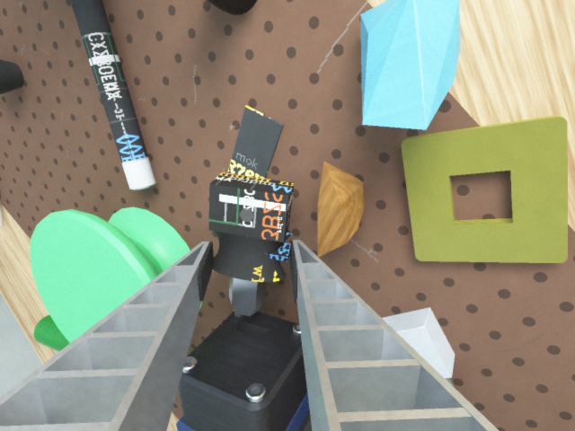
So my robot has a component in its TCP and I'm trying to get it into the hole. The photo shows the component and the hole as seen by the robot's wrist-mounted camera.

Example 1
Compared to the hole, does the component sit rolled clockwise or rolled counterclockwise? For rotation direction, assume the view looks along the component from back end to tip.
counterclockwise
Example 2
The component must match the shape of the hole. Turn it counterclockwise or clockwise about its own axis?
clockwise
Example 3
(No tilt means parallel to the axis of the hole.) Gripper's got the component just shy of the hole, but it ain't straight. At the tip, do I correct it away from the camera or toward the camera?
Toward
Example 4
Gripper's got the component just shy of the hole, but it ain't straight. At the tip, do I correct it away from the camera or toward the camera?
Toward
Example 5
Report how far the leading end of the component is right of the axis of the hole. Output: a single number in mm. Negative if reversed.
-2
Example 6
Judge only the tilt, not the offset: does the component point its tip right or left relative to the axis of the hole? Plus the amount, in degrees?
7° left
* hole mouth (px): (250, 329)
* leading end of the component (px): (244, 312)
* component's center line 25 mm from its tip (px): (248, 262)
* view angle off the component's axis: 51°
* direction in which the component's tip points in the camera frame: [-0.10, 0.91, 0.41]
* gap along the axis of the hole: 8 mm
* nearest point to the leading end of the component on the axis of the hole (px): (248, 313)
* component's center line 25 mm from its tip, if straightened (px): (239, 261)
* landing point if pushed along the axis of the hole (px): (245, 327)
